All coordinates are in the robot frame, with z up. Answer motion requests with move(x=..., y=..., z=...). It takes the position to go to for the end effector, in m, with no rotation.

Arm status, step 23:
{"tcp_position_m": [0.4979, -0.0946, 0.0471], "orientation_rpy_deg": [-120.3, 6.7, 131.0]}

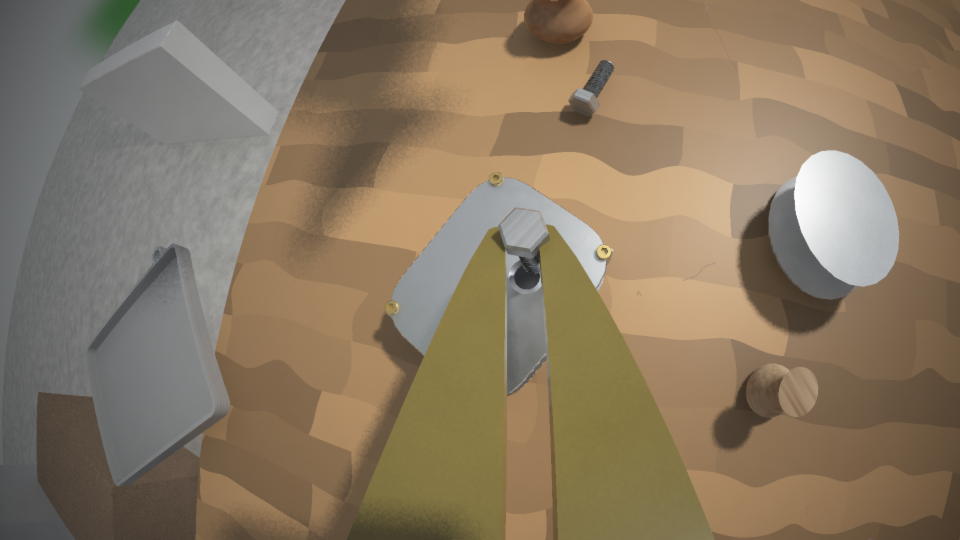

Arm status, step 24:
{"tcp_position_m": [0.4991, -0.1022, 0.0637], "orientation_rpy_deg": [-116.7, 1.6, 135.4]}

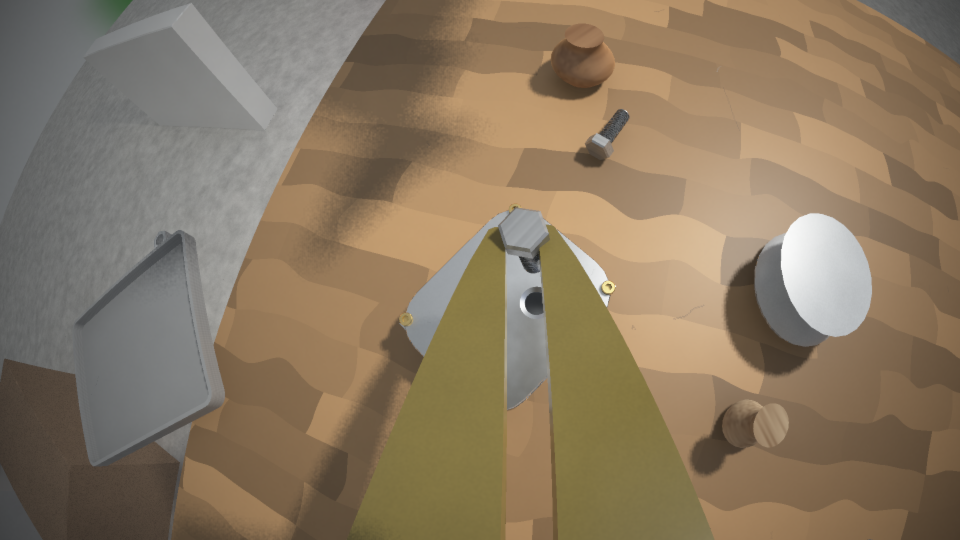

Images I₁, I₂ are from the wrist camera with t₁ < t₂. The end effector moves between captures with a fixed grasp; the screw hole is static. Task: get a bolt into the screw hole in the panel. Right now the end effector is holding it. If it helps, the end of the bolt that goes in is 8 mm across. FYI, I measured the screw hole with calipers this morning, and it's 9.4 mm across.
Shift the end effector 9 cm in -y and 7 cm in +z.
move(x=0.4991, y=-0.1922, z=0.1337)

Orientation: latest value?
[-116.7, 1.6, 135.4]

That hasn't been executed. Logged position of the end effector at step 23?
[0.4979, -0.0946, 0.0471]
